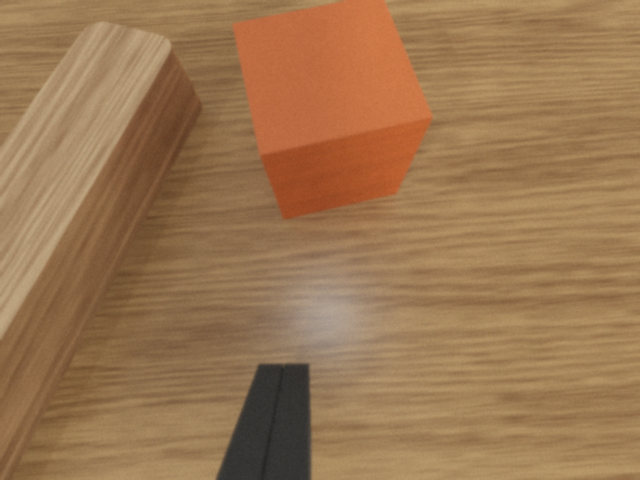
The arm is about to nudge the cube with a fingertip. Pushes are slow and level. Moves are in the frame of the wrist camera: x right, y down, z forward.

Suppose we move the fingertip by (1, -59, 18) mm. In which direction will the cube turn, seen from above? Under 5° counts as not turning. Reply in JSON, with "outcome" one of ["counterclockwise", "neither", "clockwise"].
{"outcome": "clockwise"}

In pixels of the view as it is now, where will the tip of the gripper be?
(296, 163)

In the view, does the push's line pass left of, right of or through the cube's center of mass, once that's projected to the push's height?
Left of it

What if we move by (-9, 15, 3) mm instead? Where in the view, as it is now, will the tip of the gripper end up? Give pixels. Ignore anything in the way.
(249, 452)

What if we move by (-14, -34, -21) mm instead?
(191, 253)
